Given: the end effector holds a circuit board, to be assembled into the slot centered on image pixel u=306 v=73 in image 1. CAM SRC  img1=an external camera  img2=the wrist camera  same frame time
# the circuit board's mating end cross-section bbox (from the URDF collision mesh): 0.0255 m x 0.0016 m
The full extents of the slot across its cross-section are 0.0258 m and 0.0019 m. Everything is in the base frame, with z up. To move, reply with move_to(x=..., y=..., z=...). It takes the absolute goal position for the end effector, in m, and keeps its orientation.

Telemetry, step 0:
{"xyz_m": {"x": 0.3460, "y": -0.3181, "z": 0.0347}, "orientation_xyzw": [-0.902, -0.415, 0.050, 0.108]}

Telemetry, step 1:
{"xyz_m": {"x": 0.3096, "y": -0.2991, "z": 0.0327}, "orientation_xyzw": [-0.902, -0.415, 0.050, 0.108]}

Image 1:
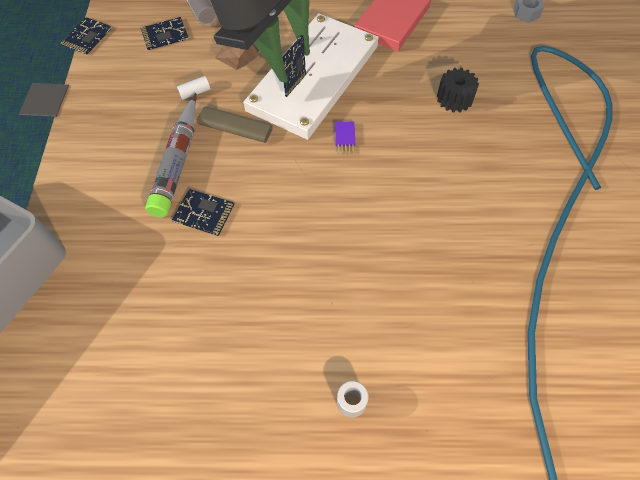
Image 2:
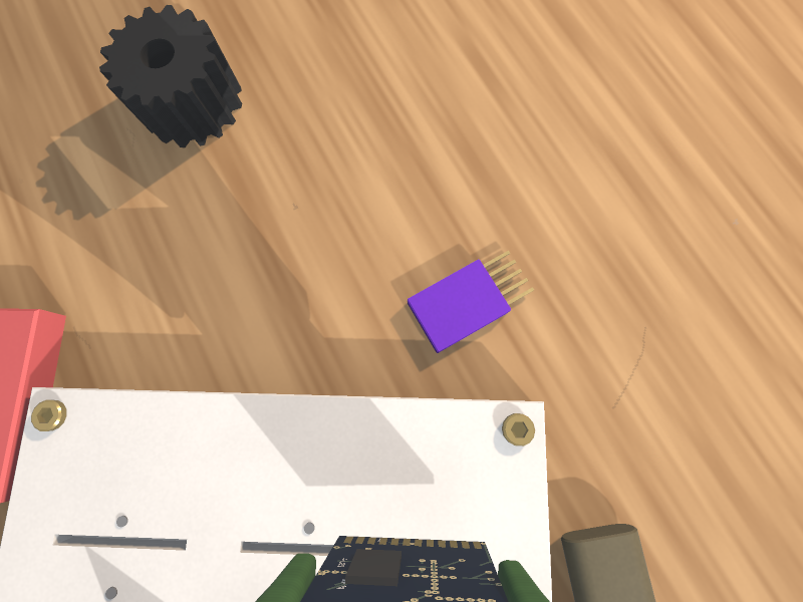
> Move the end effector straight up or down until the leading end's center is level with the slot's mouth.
move_to(x=0.3096, y=-0.2991, z=0.0260)
